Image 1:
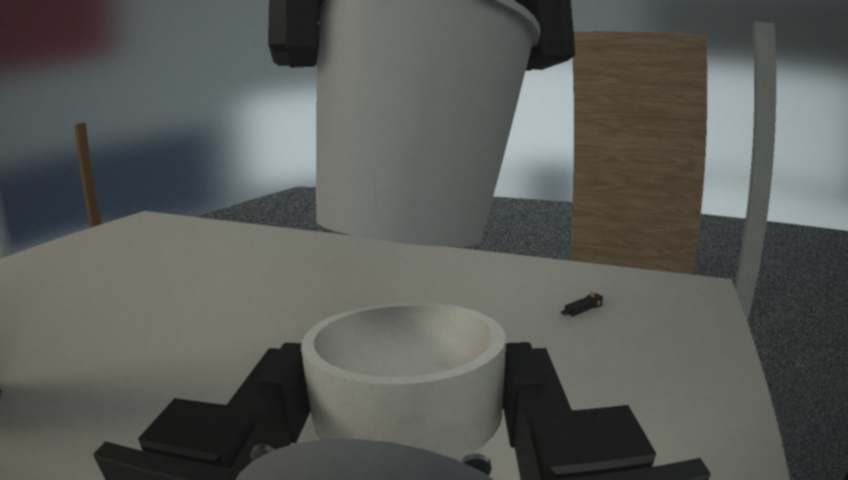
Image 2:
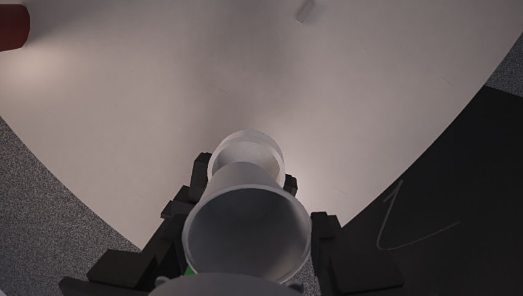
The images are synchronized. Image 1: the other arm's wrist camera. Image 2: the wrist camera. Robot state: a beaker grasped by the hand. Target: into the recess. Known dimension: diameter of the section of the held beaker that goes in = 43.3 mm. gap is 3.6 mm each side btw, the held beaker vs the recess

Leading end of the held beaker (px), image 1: (399, 229)
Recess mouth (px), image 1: (403, 335)
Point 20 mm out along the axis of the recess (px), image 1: (399, 266)
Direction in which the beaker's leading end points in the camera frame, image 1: [-0.13, 0.98, 0.15]
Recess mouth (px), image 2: (245, 175)
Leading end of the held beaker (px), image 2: (241, 194)
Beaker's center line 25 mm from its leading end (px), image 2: (244, 213)
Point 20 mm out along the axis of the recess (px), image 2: (243, 185)
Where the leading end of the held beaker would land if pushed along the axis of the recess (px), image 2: (245, 177)
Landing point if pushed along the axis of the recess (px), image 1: (403, 336)
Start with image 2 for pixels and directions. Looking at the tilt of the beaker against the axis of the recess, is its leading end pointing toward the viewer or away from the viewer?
Away
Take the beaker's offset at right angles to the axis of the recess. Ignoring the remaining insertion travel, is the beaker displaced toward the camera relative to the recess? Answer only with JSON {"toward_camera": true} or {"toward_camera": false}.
{"toward_camera": false}
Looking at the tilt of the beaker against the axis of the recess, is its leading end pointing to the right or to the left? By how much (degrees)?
9.1° left
